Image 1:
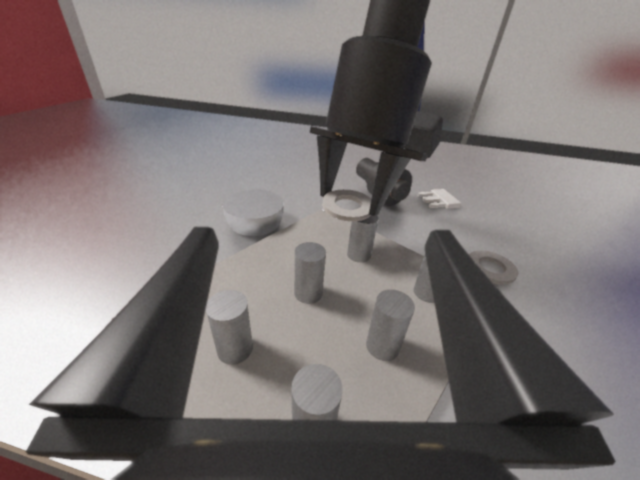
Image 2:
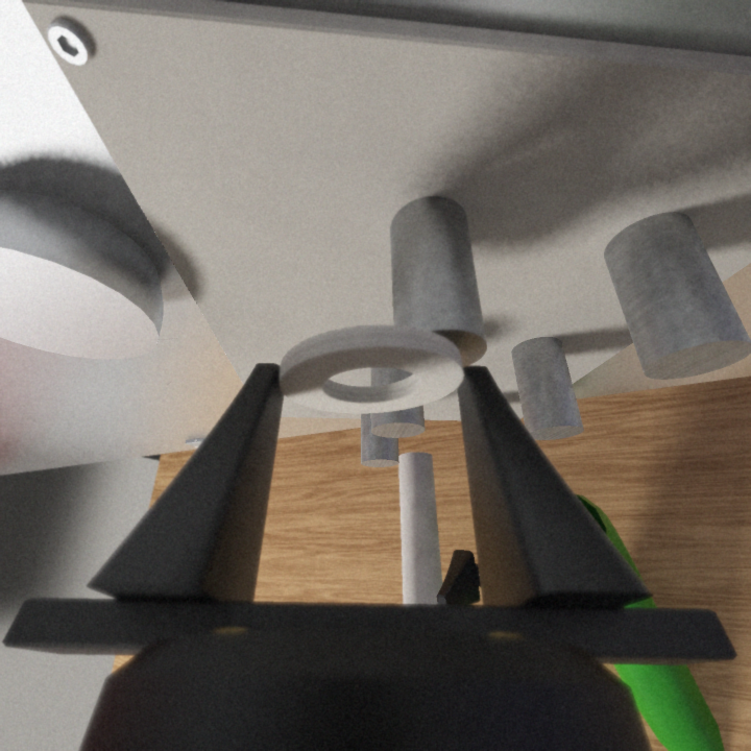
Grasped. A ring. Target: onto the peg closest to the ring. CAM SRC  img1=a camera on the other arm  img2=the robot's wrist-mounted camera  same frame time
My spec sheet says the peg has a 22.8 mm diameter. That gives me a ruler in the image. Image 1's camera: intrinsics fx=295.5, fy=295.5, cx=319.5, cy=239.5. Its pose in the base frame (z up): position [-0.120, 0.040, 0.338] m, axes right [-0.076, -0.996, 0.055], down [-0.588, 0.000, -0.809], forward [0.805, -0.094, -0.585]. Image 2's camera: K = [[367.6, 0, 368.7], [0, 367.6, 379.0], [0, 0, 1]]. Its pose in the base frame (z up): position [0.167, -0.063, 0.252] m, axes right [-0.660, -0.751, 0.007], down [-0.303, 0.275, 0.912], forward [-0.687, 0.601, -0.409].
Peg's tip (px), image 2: (440, 353)
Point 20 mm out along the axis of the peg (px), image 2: (447, 430)
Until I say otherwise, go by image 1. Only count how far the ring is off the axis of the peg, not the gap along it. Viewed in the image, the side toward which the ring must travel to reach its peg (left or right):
Right
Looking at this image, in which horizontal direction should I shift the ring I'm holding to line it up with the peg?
To the right.
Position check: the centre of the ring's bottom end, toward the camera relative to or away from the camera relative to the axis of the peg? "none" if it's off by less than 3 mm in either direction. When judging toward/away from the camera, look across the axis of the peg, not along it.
Away
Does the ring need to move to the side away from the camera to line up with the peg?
No
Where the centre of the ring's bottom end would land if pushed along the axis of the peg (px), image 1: (347, 210)
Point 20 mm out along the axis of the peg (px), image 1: (368, 195)
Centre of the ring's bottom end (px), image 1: (347, 206)
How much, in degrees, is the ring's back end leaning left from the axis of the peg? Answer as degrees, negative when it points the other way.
-1.2
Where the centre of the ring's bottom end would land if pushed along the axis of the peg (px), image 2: (370, 356)
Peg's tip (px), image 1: (365, 216)
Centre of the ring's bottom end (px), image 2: (370, 369)
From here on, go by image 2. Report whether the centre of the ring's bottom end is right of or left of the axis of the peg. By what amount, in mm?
17.6 mm left
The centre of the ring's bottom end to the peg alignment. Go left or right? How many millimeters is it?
17.6 mm right
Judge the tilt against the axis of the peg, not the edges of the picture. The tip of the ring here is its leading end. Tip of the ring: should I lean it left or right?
Right.
